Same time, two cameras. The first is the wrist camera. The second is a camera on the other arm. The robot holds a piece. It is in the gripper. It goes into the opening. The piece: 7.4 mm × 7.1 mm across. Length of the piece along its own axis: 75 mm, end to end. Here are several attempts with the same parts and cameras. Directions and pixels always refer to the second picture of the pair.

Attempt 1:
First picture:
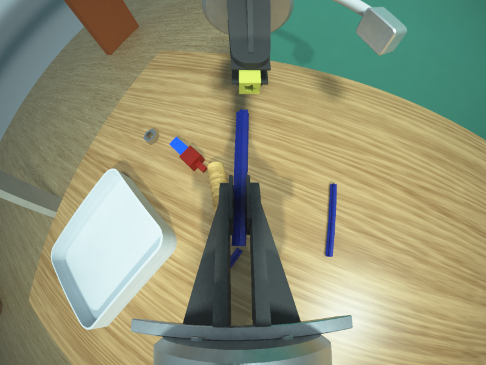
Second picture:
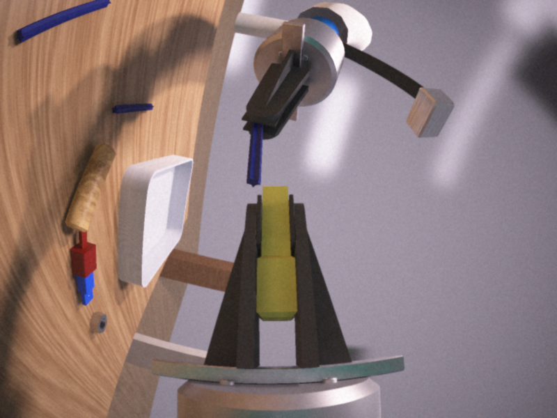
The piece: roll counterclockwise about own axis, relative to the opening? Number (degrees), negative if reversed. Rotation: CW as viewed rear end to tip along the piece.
-26
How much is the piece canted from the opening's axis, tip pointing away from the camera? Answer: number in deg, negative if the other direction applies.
-2
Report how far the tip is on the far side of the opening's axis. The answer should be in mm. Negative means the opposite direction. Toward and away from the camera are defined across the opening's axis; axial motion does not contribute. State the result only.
4
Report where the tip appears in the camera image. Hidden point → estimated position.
(253, 182)
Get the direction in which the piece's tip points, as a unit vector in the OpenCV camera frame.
[0.02, 0.84, -0.54]

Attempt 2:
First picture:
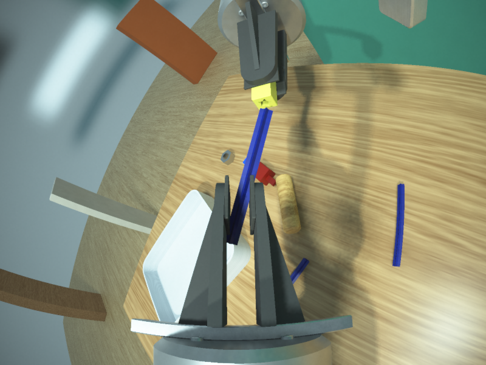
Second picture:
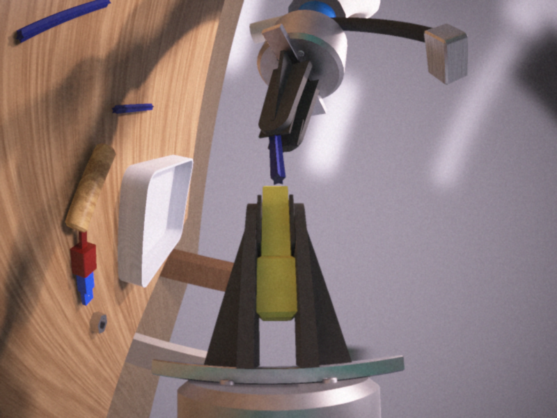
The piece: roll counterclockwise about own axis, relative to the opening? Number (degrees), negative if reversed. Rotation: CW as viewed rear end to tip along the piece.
-2
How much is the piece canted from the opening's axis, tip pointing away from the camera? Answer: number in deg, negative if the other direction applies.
-17
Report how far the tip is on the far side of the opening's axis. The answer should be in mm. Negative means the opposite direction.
-2
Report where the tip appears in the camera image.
(278, 179)
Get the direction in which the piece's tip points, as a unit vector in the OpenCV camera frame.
[0.06, 0.67, -0.74]

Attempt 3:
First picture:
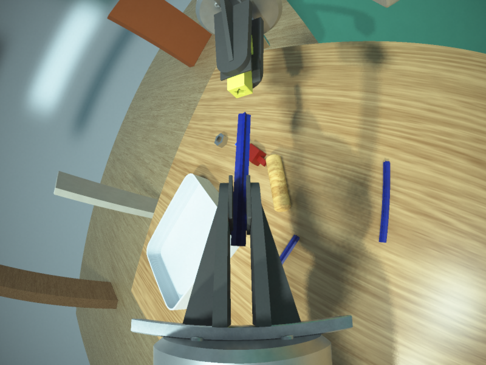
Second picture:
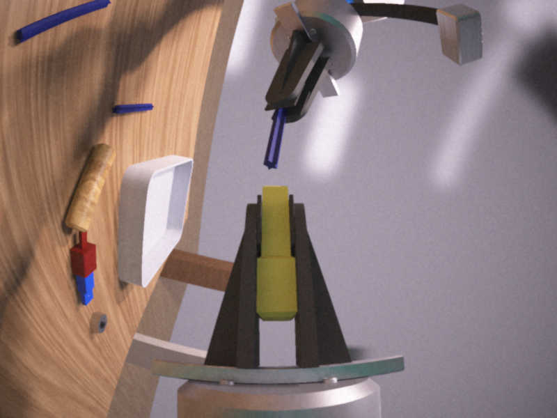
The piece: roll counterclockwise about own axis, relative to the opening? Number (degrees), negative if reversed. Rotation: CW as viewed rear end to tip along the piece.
-17
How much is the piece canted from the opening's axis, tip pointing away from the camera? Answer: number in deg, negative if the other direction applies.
0
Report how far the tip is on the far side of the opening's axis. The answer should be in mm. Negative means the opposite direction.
-1
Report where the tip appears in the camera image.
(270, 165)
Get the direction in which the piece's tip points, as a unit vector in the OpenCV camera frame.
[-0.12, 0.85, -0.52]

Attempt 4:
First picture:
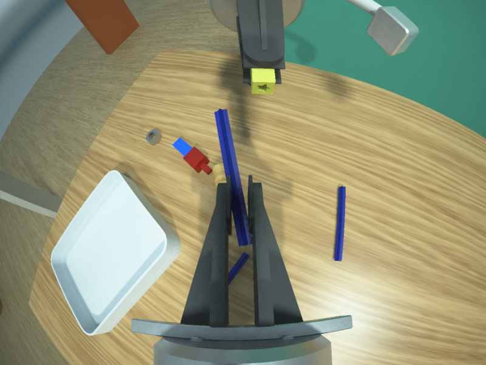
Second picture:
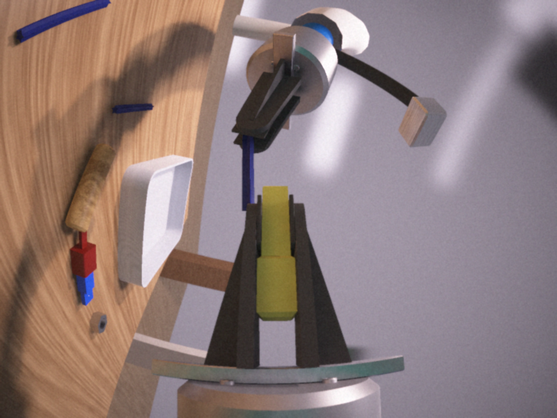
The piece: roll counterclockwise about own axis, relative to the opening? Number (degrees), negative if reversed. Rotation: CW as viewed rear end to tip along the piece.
28
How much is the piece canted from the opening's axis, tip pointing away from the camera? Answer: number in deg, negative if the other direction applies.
10
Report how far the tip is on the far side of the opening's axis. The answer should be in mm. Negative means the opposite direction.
24
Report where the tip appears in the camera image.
(247, 209)
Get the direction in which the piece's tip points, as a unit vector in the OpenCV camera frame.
[0.06, 0.94, -0.35]

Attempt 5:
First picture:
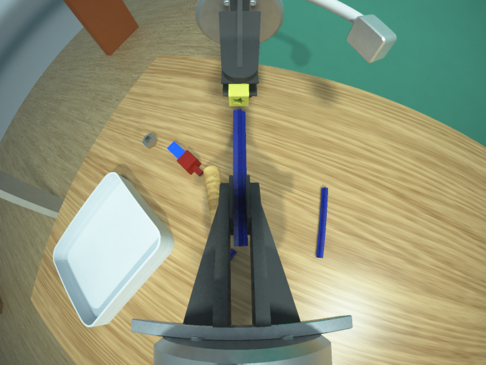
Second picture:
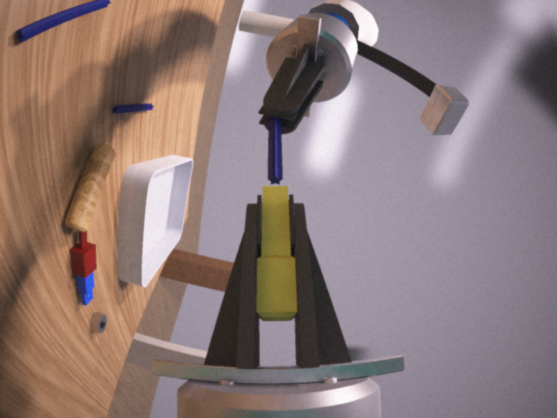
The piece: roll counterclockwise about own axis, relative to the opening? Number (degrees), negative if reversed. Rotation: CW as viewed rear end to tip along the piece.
0
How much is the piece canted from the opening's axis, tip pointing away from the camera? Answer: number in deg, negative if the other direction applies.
0
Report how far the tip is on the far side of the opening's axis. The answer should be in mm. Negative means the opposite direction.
0
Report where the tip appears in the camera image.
(275, 180)
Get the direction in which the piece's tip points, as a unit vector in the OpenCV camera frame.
[0.02, 0.86, -0.51]

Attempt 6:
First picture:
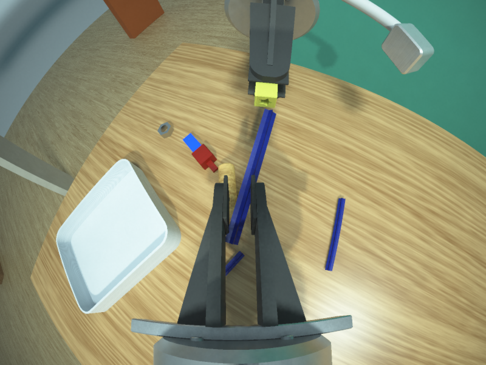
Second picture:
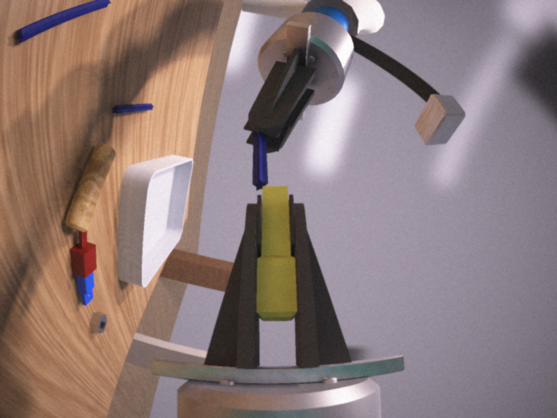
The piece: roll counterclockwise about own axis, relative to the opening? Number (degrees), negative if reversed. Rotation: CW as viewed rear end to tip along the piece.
-2
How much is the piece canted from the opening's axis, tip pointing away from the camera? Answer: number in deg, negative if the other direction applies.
-11
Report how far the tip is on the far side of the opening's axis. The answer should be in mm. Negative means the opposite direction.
-3
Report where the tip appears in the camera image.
(260, 185)
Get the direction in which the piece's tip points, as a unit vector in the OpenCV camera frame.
[0.07, 0.74, -0.67]
